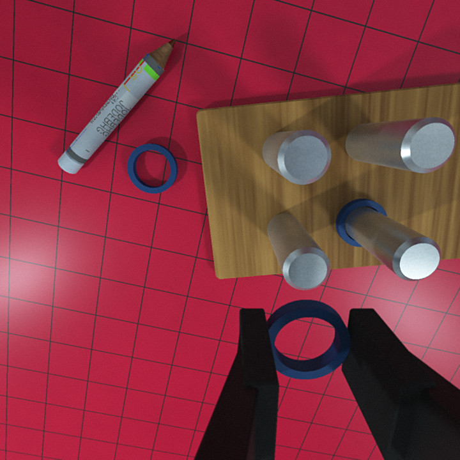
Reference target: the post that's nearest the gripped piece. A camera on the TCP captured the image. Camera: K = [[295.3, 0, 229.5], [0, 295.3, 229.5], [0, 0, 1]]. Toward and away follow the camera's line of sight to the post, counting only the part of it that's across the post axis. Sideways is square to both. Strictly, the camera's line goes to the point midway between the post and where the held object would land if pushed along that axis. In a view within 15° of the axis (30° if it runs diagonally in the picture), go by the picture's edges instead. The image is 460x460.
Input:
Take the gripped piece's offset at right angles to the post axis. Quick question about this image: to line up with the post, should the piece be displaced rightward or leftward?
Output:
It should be displaced rightward.

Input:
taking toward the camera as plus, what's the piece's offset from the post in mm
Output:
-8.7 mm
